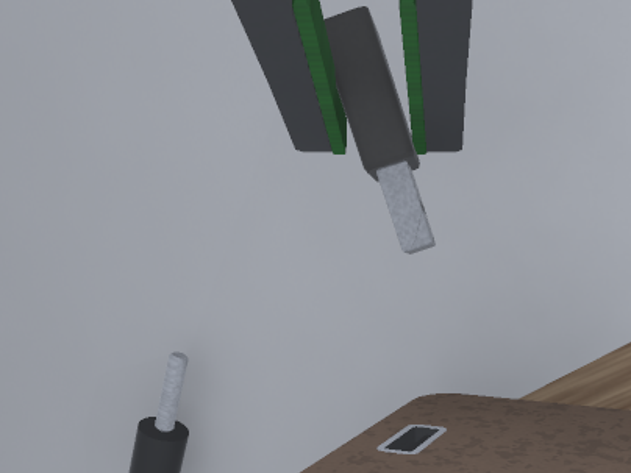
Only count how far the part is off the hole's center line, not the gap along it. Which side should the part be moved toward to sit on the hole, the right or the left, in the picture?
left

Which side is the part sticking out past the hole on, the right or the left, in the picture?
right

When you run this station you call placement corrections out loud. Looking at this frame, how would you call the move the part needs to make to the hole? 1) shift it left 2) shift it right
1

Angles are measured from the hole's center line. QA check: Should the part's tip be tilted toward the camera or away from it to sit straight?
The tip should be tilted 9° away from the camera.

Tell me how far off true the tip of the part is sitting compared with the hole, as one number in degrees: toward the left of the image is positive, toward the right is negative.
-18°
